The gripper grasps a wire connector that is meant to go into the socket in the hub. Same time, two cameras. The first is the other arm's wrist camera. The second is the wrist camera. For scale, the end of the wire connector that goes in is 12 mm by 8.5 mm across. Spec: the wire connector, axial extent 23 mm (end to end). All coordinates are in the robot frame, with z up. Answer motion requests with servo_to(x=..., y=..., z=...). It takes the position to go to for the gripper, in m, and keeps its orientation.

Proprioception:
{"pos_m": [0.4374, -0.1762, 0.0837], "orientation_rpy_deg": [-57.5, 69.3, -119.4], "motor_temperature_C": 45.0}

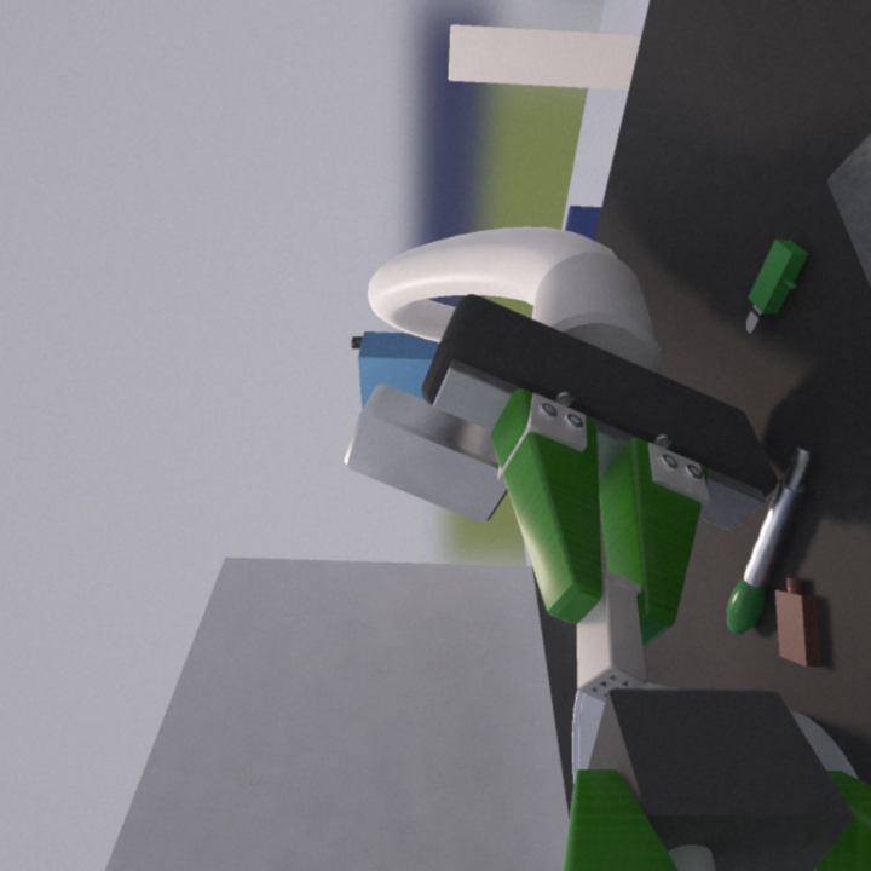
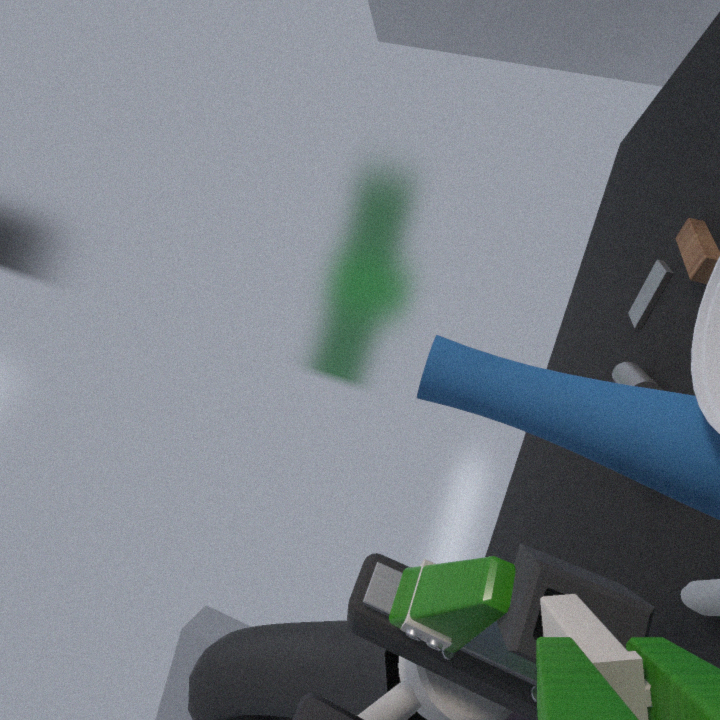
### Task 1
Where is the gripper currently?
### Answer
[0.4374, -0.1762, 0.0837]
